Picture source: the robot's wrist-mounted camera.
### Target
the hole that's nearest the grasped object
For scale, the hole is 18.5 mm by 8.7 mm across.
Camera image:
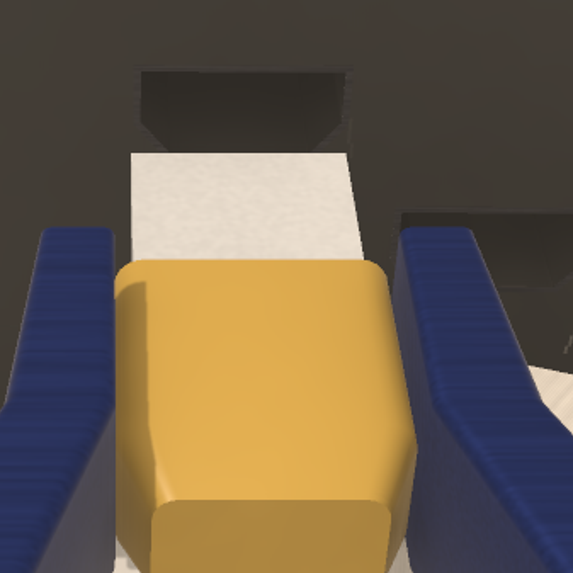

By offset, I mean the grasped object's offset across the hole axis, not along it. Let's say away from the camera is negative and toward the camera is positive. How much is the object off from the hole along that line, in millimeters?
+2.2 mm
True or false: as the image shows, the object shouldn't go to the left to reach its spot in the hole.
True
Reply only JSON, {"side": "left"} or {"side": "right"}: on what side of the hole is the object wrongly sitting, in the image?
{"side": "left"}
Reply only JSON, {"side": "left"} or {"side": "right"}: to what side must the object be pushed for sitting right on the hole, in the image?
{"side": "right"}
